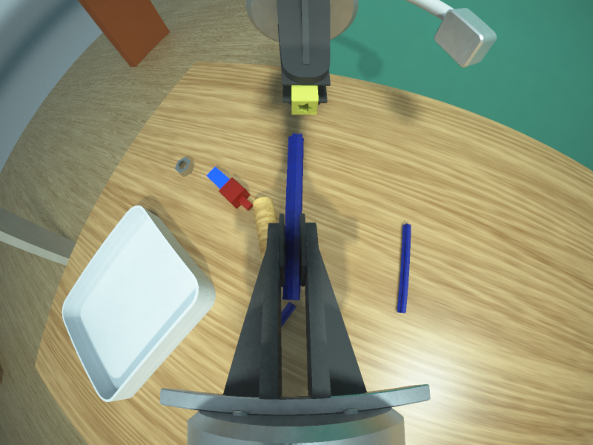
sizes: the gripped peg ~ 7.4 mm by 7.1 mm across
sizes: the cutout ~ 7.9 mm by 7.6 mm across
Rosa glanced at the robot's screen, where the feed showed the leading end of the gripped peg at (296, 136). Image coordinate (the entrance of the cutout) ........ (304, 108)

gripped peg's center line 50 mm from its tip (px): (293, 240)
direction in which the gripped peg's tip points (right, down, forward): [0.02, -0.98, 0.22]
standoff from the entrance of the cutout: 9 mm
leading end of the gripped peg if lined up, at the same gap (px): (305, 124)
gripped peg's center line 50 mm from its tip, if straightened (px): (297, 240)
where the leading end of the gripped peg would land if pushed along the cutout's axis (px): (296, 120)

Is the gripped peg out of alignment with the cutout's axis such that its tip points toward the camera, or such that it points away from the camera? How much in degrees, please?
0°

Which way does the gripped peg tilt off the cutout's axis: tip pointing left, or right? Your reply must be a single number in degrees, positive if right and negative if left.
2

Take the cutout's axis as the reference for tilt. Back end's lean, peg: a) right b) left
b

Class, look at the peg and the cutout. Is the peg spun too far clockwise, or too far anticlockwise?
clockwise

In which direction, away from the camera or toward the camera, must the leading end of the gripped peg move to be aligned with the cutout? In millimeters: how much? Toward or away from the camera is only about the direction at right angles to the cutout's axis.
toward, 11 mm

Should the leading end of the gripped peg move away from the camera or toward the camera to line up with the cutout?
toward
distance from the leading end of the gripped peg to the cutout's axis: 11 mm
